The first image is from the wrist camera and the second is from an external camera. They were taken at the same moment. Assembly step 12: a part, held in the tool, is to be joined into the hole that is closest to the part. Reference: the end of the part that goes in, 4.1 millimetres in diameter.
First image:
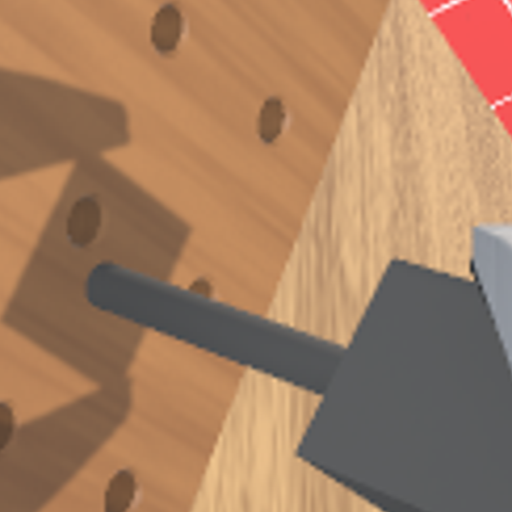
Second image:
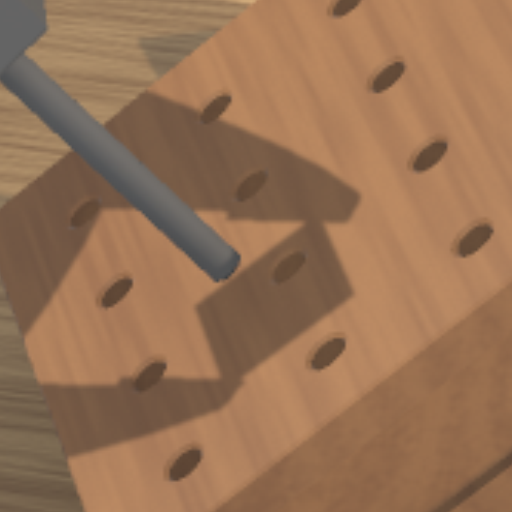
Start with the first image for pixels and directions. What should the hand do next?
Tilt the part's tail end 3° up in the image and 11° farther from the camera, pivoting on its tip. Shift the part 0.0050 m up in the image and 0.0010 m farther from the camera. Then slide it straight in.
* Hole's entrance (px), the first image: (88, 222)
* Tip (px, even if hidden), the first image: (100, 283)
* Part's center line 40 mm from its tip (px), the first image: (429, 407)
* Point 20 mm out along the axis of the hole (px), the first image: (263, 265)
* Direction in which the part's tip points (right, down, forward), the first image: [-0.61, -0.11, 0.79]
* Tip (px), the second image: (229, 270)
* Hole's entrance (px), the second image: (286, 265)
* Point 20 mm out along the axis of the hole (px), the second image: (180, 150)
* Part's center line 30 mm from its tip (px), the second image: (42, 95)
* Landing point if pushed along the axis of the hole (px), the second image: (251, 293)
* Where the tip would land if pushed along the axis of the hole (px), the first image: (67, 274)
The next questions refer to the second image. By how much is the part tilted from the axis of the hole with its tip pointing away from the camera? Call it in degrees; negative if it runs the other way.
-11
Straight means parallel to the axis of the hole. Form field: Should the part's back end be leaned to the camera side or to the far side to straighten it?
The back end should be leaned 11° to the camera side.
